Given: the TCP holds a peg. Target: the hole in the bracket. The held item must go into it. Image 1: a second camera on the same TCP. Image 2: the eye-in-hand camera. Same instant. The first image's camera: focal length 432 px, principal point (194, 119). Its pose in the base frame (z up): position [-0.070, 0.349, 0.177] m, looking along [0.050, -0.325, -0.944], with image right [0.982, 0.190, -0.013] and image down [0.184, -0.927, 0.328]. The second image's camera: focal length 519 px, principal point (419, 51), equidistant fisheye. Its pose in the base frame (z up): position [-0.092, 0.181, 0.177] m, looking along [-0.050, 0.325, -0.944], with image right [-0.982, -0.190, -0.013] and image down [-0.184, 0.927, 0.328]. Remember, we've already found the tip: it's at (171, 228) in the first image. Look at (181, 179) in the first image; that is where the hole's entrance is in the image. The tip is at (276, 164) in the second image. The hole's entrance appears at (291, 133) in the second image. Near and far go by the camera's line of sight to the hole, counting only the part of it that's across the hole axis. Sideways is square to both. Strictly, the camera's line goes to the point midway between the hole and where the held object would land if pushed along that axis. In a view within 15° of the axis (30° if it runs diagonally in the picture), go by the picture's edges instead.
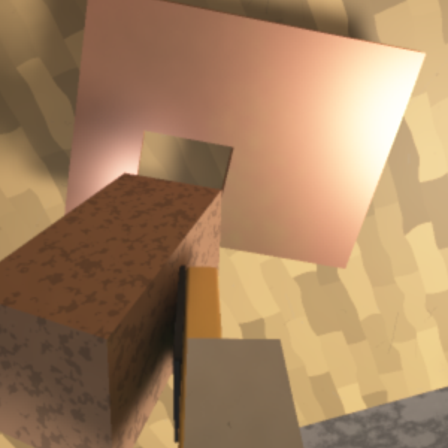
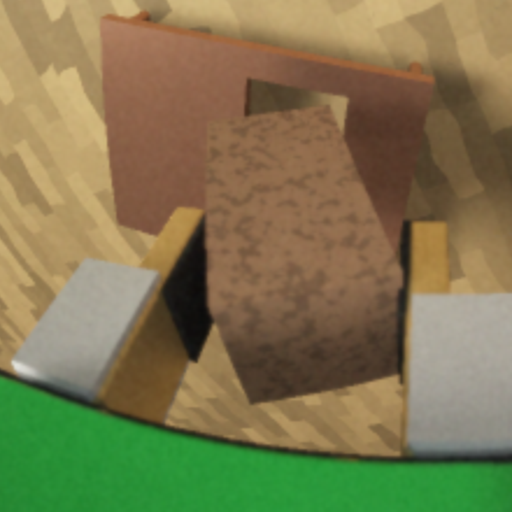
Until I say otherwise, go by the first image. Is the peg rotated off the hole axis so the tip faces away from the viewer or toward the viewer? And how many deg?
1 deg away
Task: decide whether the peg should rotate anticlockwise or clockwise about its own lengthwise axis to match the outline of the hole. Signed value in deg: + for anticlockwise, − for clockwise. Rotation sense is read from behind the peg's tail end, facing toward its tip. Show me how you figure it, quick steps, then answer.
Across its tip, its midline runs from (125, 218) to (220, 238)
Matched to the hole, that would run from (126, 210) to (218, 247)
So it's rolled about 11° anticlockwise
So: -11
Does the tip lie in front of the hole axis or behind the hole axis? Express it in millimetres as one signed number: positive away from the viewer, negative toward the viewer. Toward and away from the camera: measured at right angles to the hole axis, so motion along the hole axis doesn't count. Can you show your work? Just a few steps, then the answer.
The first image: tip at (171, 228), hole at (181, 179)
The second image: tip at (276, 164), hole at (291, 133)
Let g be the gap along the axis, d the offset away from the first image's camera, and s the offset to the right in the first image
s ≈ -1.8 mm
In the first image it looks 16.5 mm out along the axis: 0.46 g + 0.89 d + 0.01 s = 16.5
In the second image it looks 10.3 mm out along the axis: 0.53 g - 0.78 d + 0.33 s = 10.3
Solving: g = 27.2 mm, d = 4.5 mm
So: 4.5
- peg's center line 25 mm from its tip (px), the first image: (135, 270)
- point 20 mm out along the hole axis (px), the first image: (178, 205)
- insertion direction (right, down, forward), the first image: [0.01, -0.33, 0.94]
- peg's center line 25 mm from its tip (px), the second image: (287, 218)
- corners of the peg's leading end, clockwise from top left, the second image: (207, 121), (329, 104), (337, 200), (229, 217)
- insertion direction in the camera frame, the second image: [0.01, -0.33, 0.94]
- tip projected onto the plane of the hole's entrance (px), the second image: (297, 122)
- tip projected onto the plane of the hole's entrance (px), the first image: (175, 189)
